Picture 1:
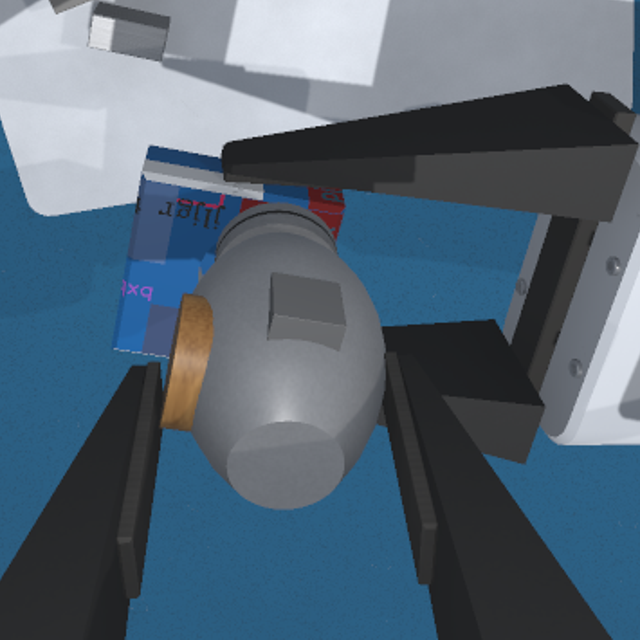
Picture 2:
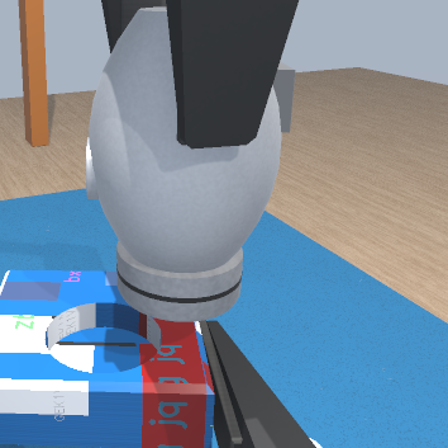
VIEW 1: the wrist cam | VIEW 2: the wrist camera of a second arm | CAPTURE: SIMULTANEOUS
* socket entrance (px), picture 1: (254, 278)
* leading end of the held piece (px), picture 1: (276, 252)
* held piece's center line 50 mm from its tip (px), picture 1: (283, 410)
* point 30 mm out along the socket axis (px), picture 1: (253, 357)
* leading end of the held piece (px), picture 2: (177, 288)
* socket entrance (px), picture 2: (103, 334)
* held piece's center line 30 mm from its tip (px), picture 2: (181, 164)
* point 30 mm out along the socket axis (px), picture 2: (102, 219)
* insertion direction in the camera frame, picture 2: [0.01, 0.96, 0.29]
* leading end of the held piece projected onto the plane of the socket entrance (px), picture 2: (175, 340)
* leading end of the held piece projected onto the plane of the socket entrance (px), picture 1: (274, 221)
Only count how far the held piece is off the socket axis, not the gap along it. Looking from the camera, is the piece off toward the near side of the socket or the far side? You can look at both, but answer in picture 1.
Near side
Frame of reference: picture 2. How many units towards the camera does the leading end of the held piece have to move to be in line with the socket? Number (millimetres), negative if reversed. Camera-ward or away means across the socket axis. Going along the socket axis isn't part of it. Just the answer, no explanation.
-1.1
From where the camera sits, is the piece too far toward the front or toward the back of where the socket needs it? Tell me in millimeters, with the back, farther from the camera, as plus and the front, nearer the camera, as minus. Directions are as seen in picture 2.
-1.1 mm
